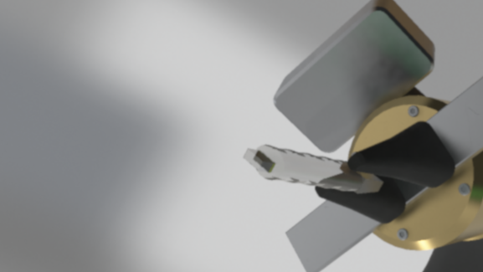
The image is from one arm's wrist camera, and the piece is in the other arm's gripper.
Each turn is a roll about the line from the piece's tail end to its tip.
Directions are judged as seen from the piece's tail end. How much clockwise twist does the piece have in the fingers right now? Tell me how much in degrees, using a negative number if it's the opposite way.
24

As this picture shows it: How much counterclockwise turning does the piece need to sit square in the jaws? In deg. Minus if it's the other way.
-24

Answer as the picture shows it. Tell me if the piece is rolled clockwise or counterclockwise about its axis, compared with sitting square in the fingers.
Counterclockwise
